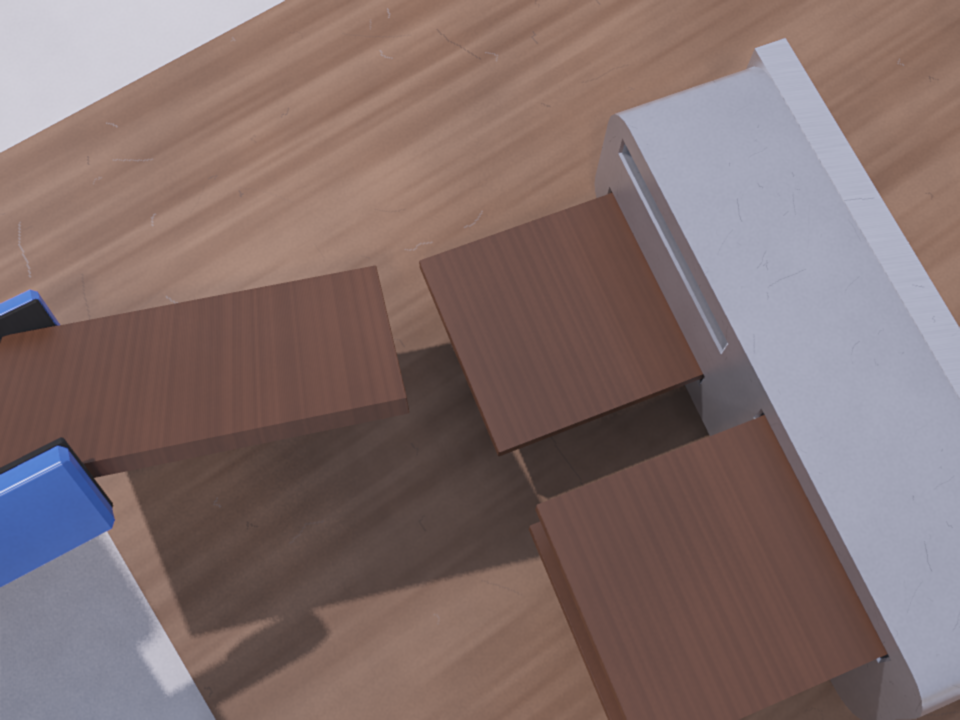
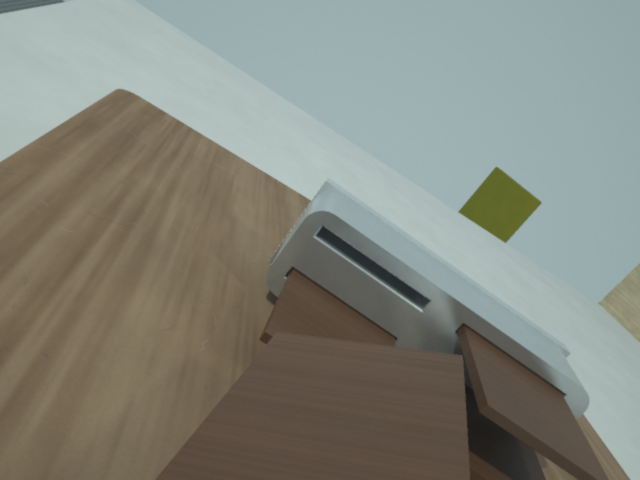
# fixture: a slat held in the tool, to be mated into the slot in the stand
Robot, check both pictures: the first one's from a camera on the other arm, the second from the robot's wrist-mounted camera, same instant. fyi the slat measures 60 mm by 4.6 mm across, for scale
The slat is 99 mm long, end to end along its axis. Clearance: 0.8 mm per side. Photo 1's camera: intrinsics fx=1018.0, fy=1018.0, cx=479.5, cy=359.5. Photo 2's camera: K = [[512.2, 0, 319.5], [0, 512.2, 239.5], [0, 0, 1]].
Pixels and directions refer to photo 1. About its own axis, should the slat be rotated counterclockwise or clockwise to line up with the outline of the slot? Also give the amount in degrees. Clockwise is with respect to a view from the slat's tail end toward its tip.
34° clockwise
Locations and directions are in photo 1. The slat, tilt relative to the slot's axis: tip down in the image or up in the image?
down
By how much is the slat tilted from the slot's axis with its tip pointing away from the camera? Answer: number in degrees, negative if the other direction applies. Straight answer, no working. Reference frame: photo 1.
-3
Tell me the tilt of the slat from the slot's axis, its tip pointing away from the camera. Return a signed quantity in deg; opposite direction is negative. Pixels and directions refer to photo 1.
-3
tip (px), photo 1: (391, 332)
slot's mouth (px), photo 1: (670, 243)
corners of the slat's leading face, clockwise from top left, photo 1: (376, 265), (406, 397), (409, 413), (378, 279)
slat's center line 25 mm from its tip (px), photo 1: (291, 352)
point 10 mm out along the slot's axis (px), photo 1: (635, 256)
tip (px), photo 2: (365, 349)
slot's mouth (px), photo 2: (373, 269)
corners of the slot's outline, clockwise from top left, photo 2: (322, 226), (430, 301), (422, 310), (315, 236)
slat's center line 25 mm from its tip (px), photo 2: (351, 387)
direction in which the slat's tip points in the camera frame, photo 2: [0.24, -0.22, 0.95]
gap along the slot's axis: 76 mm
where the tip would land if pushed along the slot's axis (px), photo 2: (371, 263)
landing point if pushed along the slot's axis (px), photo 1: (667, 233)
